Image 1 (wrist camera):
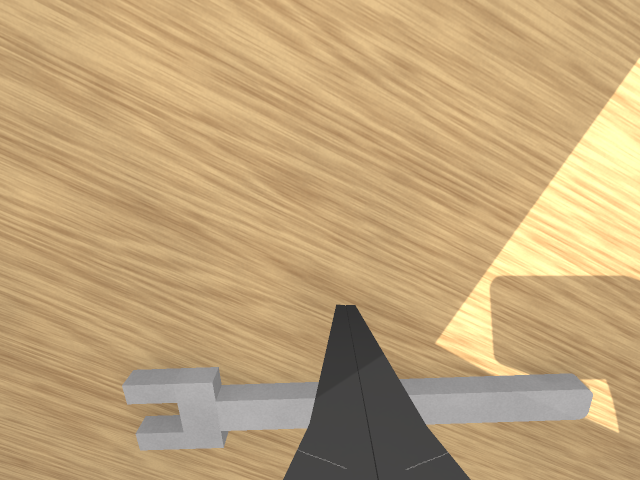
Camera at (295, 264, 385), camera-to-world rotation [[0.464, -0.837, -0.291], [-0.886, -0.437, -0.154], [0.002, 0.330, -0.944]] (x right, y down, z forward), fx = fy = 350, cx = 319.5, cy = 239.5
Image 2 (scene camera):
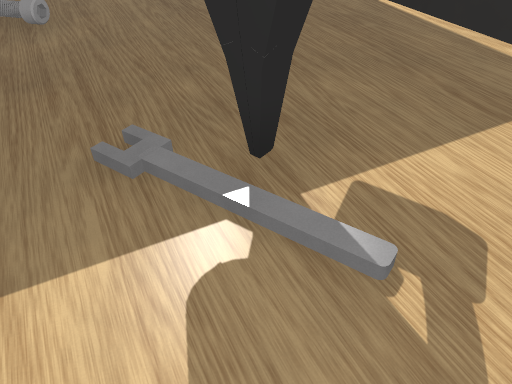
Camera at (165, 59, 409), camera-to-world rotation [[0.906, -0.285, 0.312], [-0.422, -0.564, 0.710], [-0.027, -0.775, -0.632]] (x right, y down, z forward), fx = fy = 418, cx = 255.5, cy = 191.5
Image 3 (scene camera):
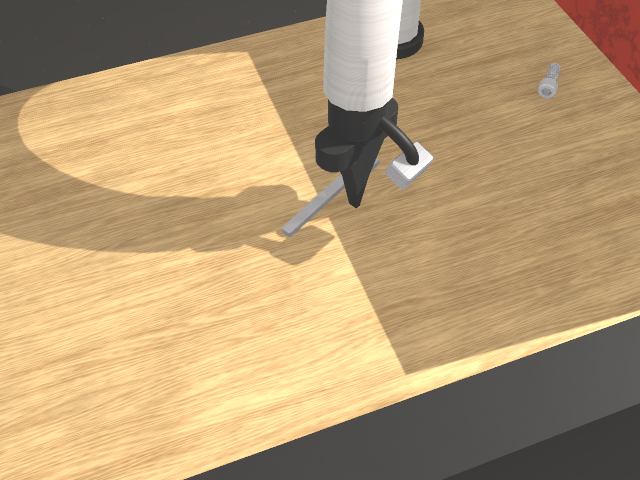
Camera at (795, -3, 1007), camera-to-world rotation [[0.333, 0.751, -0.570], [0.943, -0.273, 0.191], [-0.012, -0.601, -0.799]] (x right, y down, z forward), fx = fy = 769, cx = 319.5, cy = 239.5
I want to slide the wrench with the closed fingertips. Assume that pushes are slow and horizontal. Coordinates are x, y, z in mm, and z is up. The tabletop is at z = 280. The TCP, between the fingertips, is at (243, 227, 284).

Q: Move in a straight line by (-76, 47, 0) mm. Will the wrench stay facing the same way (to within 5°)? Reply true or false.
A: false

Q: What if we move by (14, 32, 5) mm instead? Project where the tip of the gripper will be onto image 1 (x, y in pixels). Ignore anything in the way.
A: (272, 246)
